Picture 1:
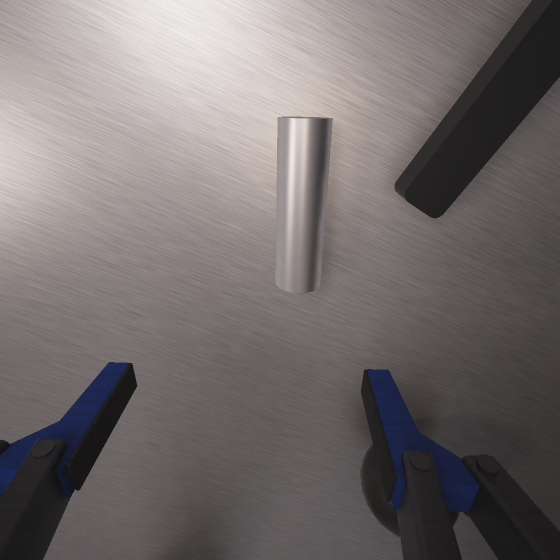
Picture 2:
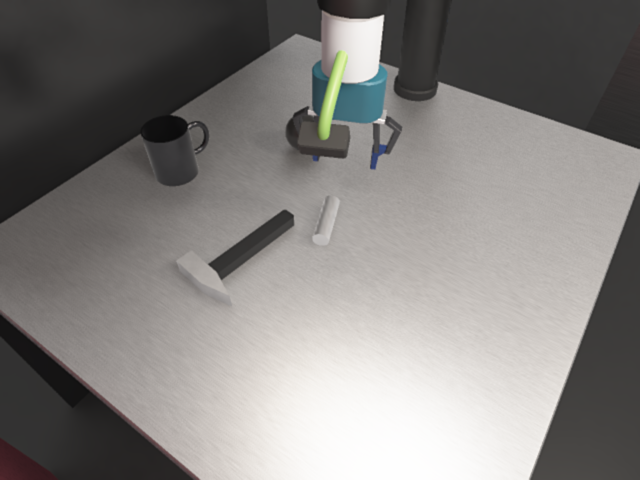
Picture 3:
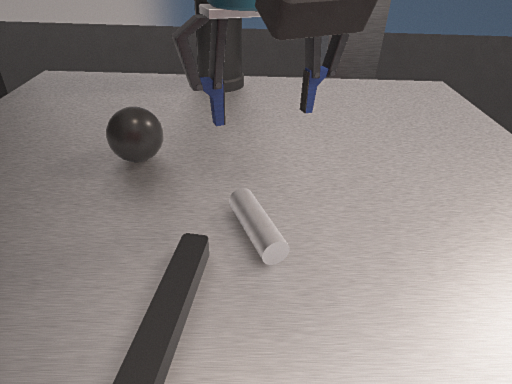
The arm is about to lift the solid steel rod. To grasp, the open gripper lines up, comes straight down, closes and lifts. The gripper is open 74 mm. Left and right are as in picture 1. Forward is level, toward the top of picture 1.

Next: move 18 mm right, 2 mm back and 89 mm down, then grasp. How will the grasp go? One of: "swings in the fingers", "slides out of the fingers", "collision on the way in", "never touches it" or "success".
success

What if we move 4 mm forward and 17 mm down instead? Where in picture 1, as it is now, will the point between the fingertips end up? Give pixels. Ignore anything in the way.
(252, 336)

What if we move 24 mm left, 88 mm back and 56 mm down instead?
(223, 427)
